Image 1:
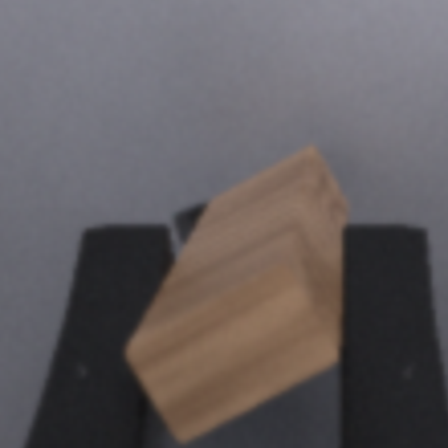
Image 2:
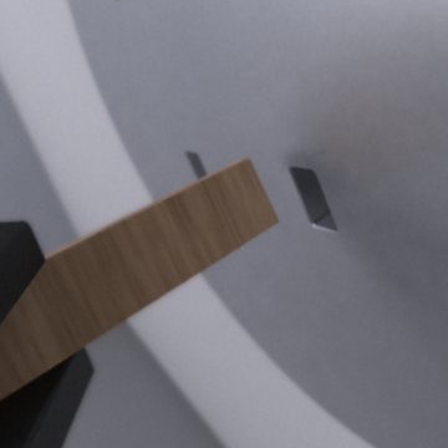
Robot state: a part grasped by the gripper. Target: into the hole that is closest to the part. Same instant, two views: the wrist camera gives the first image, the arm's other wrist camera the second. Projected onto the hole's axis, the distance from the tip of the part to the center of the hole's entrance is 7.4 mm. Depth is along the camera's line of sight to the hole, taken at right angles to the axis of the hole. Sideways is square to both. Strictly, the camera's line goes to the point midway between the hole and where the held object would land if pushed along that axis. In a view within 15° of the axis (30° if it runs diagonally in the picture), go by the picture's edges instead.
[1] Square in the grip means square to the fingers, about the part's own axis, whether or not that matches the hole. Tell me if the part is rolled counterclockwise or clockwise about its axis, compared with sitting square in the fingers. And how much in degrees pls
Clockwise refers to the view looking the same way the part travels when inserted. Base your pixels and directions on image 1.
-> 29 degrees counterclockwise

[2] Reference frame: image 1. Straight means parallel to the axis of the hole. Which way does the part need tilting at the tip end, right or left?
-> Right

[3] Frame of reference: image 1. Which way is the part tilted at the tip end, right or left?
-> Left

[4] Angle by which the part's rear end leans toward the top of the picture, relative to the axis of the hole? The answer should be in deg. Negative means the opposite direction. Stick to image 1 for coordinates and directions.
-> 1

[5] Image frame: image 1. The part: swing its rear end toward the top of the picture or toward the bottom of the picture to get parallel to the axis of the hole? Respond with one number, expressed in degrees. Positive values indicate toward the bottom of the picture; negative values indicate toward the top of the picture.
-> 1

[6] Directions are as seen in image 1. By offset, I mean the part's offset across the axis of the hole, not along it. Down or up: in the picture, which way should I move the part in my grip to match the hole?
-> down

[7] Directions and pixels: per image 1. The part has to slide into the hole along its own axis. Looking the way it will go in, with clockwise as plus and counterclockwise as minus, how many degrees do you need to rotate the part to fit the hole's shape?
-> +12°

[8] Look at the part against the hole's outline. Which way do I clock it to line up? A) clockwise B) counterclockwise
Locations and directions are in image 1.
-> A
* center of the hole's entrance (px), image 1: [240, 234]
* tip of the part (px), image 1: [279, 204]
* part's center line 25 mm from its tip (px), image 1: [261, 261]
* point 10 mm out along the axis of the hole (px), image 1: [225, 256]
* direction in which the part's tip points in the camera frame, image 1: [0.00, -0.25, 0.97]
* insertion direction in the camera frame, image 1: [0.06, -0.27, 0.96]
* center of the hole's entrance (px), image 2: [312, 199]
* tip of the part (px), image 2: [255, 191]
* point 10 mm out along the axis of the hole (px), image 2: [264, 234]
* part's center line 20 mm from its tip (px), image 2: [125, 264]
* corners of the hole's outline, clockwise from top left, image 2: [288, 167], [313, 170], [338, 233], [311, 225]
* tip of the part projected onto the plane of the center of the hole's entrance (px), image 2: [291, 168]
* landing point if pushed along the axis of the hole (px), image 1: [287, 190]
